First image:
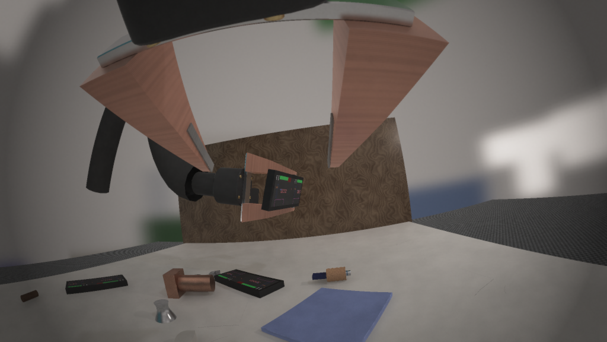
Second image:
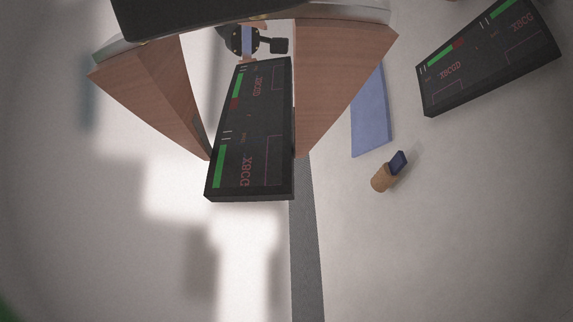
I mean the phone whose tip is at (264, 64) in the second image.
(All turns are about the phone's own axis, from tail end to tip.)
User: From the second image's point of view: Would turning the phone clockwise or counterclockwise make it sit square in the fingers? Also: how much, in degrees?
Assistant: clockwise, 7°

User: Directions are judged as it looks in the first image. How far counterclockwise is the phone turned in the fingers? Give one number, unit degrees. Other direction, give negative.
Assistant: -7
